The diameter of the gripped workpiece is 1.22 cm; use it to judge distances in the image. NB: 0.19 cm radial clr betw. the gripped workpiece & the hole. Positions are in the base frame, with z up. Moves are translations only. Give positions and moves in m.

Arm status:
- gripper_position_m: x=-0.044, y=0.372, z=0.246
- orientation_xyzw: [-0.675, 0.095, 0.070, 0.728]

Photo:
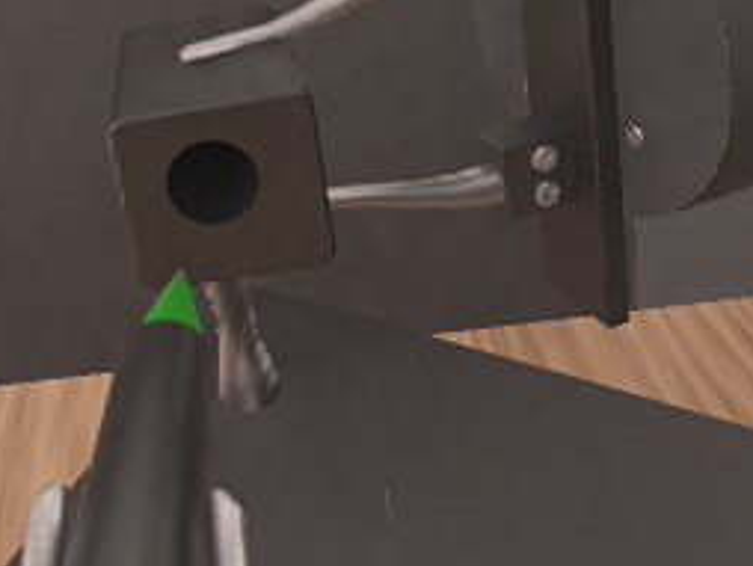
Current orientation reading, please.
[-0.675, 0.095, 0.070, 0.728]
